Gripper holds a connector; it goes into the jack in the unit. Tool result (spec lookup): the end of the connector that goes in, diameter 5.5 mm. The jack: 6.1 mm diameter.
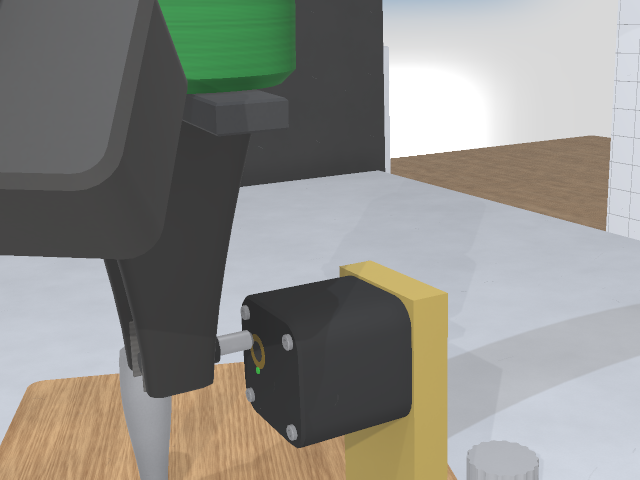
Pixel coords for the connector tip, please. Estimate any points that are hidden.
(250, 338)

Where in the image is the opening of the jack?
(257, 351)

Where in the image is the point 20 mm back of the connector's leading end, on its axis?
(183, 353)

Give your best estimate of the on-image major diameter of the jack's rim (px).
21

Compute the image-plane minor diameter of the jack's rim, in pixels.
8

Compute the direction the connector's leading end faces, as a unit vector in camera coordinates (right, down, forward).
[0.88, -0.15, 0.45]

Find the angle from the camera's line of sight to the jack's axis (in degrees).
69

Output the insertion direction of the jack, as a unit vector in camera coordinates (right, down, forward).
[0.88, -0.15, 0.45]

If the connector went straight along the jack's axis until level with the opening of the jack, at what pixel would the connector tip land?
(255, 337)

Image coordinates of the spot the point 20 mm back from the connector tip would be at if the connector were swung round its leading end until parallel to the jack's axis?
(183, 353)

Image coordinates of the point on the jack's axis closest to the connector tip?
(252, 352)
